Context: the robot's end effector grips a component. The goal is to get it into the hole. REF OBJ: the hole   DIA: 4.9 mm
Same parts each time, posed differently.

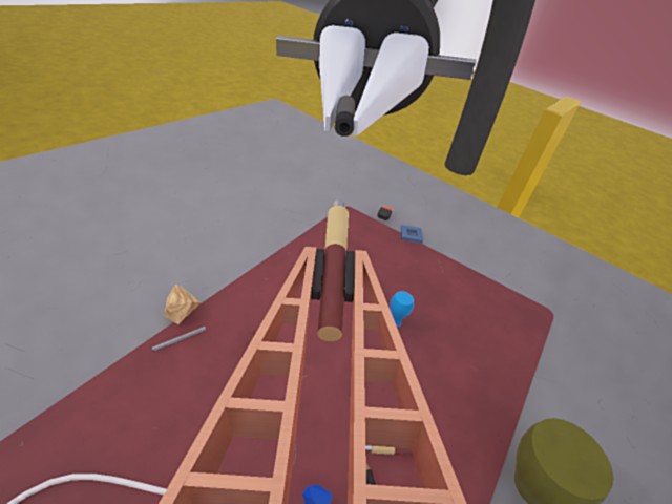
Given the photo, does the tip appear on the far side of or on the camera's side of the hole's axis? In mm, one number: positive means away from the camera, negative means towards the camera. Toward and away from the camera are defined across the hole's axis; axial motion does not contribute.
0.0
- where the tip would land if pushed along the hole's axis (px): (344, 127)

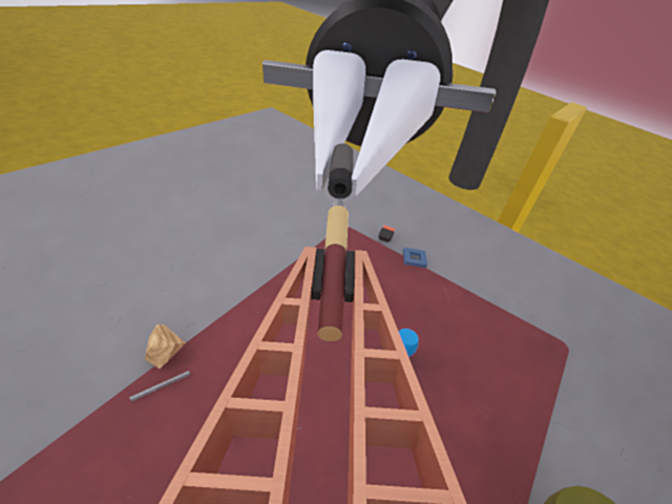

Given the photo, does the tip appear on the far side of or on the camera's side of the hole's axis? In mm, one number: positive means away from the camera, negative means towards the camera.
-0.2
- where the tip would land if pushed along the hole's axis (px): (340, 188)

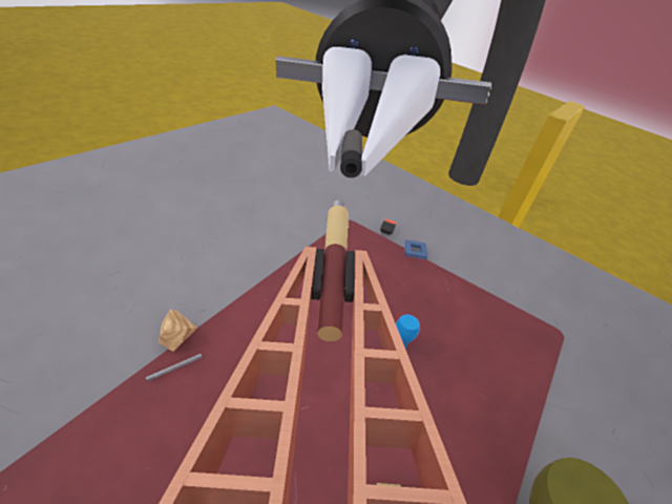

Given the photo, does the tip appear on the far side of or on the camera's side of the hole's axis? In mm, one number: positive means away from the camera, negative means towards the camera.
-4.1
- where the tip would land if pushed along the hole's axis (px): (342, 158)

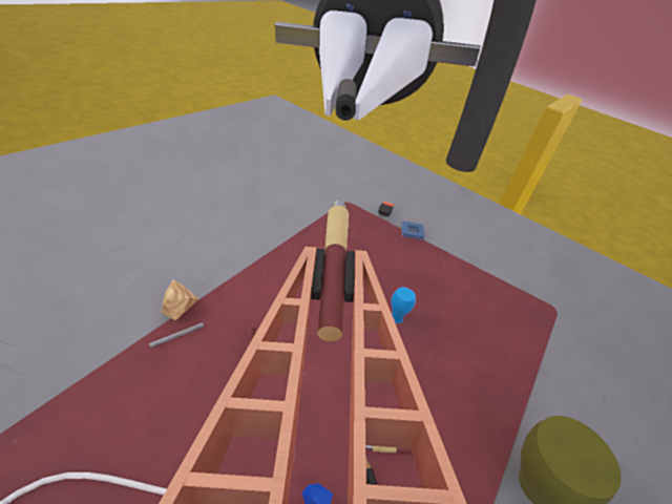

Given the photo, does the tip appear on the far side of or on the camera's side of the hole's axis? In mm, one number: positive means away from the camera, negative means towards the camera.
8.5
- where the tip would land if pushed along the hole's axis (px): (344, 129)

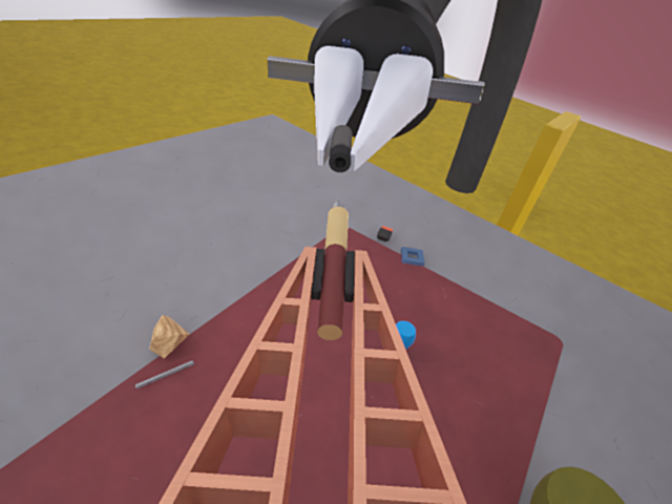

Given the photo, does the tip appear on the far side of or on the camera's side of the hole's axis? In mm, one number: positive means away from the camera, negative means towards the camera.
0.8
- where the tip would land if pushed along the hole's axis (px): (341, 164)

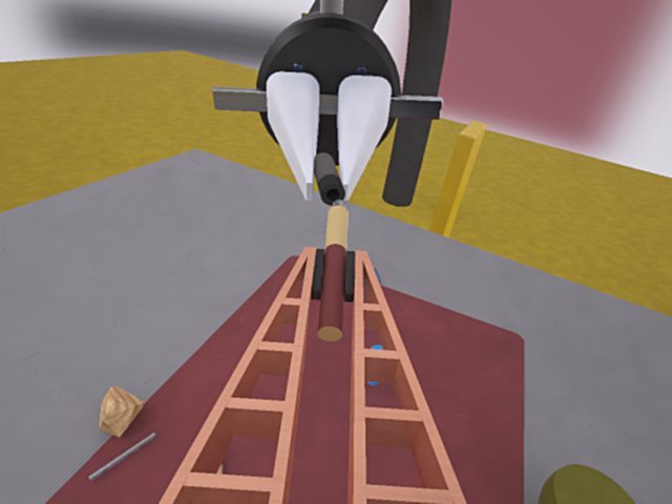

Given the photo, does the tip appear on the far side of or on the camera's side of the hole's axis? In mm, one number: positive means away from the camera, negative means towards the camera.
0.3
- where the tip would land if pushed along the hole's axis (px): (336, 194)
